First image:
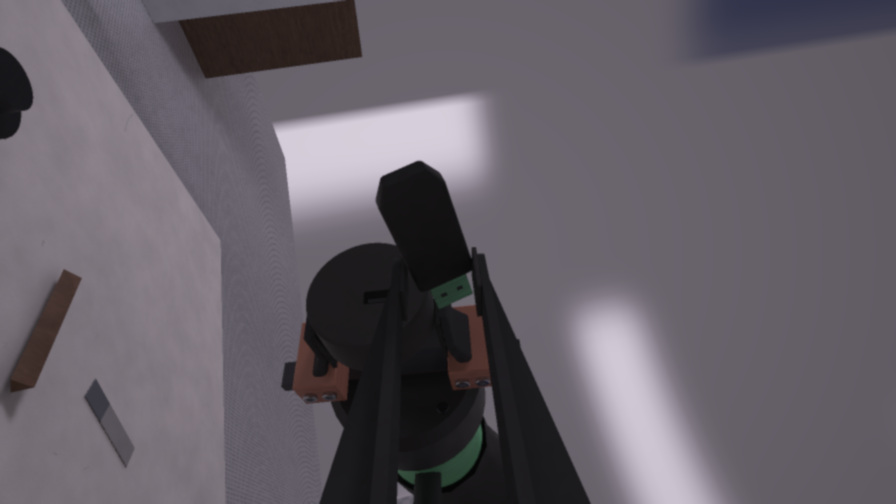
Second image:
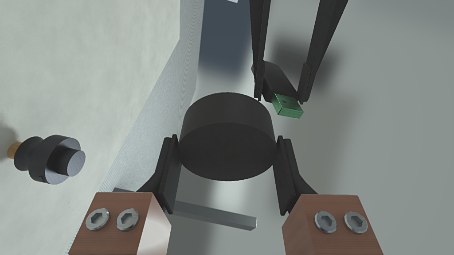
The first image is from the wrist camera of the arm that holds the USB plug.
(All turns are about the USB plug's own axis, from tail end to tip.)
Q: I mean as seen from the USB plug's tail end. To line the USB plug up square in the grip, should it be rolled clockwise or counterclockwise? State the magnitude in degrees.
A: Clockwise, 17°
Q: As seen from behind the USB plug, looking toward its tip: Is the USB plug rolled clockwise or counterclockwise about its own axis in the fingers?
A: Counterclockwise
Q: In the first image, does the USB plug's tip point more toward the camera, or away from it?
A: Away
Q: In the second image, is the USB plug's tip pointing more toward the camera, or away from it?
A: Toward
